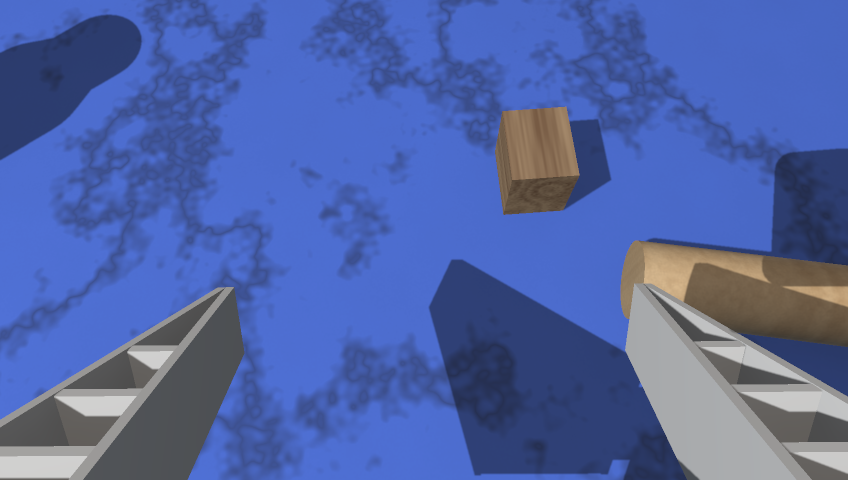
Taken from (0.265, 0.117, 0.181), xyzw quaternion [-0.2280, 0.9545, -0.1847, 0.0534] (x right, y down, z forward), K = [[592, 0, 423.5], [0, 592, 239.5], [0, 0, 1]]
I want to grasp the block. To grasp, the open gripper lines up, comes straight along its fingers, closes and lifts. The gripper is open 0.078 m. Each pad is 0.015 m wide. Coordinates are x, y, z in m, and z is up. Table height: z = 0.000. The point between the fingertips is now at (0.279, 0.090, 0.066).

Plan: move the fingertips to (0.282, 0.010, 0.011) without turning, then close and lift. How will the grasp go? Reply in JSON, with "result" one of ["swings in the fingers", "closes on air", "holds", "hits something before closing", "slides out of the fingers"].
{"result": "holds"}

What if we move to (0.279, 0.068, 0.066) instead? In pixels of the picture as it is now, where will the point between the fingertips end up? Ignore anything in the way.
(481, 227)

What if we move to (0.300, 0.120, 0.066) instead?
(262, 406)

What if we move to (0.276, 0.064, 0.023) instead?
(485, 282)

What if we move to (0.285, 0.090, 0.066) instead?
(407, 306)

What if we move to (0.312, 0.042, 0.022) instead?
(406, 171)

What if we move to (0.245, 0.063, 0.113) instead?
(756, 157)
